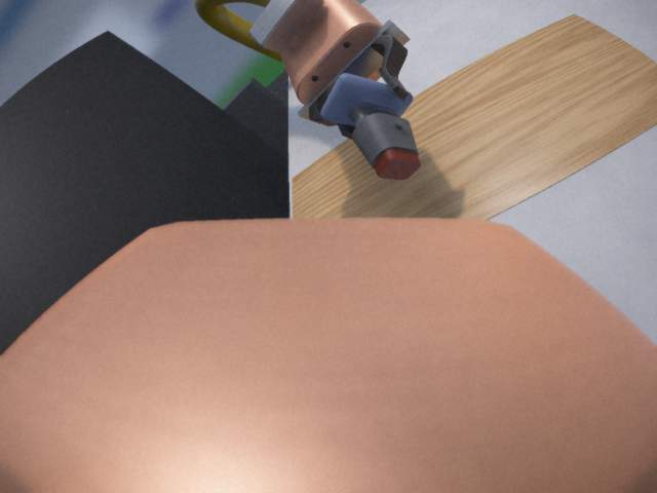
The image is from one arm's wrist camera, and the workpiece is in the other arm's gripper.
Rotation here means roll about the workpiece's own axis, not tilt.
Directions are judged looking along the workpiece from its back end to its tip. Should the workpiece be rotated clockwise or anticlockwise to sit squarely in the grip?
Anticlockwise

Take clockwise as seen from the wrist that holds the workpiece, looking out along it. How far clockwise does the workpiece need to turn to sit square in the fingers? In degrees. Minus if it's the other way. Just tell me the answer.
-18

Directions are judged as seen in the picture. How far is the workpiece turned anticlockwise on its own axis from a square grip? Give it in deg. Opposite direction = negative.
18

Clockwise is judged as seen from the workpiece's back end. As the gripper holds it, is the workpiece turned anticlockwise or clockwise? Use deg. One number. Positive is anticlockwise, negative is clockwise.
-18
